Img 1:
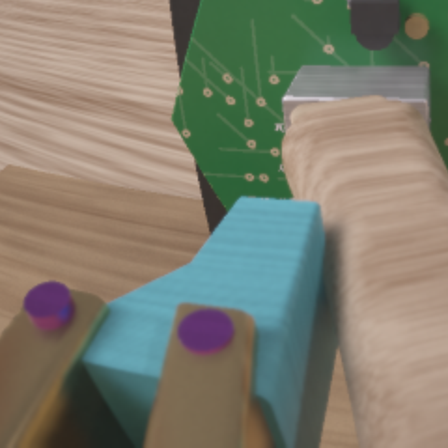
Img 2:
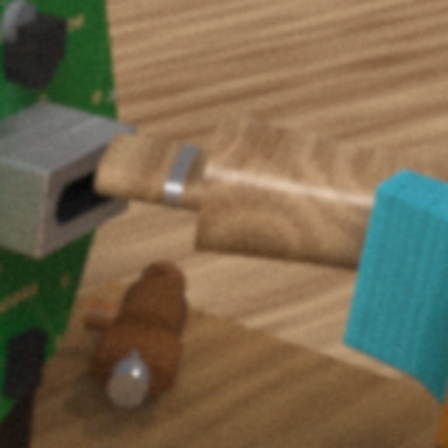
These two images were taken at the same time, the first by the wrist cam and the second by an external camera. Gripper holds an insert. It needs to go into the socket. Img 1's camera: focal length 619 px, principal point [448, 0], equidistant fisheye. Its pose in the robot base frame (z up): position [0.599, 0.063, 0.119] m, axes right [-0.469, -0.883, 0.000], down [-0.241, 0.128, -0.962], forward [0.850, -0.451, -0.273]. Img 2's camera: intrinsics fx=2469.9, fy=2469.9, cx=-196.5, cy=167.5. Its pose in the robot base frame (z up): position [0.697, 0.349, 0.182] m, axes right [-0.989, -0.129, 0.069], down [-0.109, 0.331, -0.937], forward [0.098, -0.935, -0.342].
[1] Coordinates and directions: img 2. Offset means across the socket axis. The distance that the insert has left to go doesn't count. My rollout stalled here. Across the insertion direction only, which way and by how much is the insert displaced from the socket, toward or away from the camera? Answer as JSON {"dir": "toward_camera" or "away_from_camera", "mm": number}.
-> {"dir": "toward_camera", "mm": 3.8}
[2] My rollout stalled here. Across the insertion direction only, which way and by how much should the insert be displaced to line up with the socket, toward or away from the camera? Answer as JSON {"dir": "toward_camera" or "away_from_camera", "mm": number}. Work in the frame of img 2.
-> {"dir": "away_from_camera", "mm": 3.8}
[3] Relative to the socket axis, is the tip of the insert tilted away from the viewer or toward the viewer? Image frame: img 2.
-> Toward
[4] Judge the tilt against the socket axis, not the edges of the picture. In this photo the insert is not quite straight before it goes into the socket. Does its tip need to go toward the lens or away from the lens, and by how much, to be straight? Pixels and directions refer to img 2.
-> Away from the lens, 18°
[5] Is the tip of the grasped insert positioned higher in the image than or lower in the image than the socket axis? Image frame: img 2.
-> Higher
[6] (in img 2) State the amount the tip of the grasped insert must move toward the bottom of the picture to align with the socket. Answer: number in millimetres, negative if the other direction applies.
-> 4.5
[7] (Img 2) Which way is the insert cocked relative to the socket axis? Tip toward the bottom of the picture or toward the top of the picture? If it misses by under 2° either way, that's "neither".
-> Down
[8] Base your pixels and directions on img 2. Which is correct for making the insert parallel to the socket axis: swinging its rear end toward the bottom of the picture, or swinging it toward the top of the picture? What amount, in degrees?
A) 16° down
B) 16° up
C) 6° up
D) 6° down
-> D
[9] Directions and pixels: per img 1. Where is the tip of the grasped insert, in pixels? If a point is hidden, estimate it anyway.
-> [340, 110]
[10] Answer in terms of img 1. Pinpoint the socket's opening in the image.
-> [355, 132]
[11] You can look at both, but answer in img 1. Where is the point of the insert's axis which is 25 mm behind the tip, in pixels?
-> [373, 192]
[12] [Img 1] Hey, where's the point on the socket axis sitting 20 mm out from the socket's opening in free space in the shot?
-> [336, 195]
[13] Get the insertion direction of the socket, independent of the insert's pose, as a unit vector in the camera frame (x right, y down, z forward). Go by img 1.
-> [0.00, -0.27, 0.96]
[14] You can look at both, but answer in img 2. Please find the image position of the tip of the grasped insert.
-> [106, 161]
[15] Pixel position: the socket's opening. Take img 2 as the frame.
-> [90, 191]
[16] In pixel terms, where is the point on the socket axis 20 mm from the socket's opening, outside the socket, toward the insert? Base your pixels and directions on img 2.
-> [223, 231]
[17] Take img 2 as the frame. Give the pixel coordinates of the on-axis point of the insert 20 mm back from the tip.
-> [255, 189]
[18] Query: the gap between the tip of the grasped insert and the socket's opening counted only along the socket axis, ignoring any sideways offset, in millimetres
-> 2.8
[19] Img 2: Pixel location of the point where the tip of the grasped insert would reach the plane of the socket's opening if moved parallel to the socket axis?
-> [87, 156]
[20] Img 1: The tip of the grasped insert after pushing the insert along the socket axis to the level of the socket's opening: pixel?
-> [342, 103]
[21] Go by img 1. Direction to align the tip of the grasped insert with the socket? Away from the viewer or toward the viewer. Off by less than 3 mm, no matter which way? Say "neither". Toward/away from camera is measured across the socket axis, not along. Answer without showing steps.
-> Away
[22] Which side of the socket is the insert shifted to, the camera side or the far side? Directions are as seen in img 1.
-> The camera side, 4.6 mm.
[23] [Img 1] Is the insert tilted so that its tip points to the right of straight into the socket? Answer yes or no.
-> no
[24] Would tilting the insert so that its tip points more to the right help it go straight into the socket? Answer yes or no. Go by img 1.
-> yes
